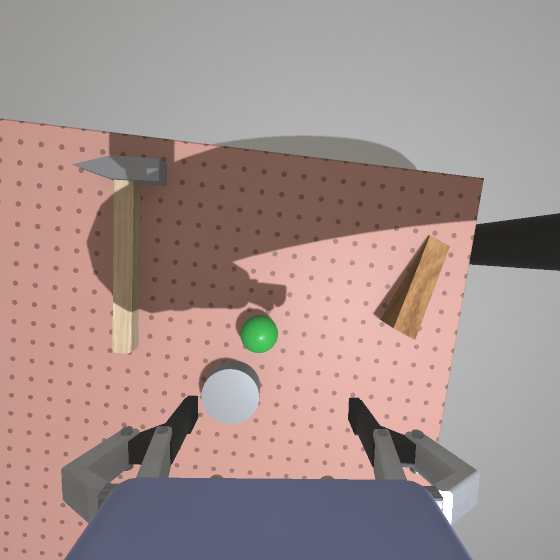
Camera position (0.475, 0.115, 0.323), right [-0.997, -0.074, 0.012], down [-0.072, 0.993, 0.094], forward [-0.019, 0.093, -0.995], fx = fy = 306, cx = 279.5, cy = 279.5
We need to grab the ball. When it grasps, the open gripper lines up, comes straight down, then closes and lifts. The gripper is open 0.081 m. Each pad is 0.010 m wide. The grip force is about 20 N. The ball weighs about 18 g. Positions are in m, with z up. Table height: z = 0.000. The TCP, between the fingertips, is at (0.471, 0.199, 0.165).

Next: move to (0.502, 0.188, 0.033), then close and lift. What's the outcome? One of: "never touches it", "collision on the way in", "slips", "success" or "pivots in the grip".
slips

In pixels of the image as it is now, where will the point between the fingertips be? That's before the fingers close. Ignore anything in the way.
(243, 324)
